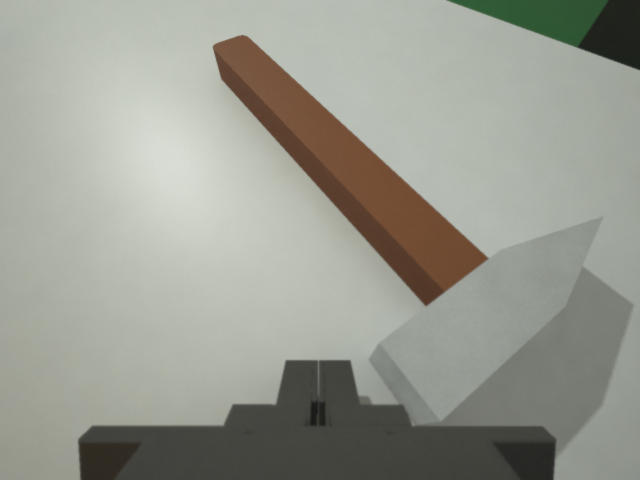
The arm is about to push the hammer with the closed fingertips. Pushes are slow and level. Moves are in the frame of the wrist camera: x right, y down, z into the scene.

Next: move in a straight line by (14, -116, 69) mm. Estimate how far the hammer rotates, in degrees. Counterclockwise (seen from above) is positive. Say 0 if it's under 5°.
-18
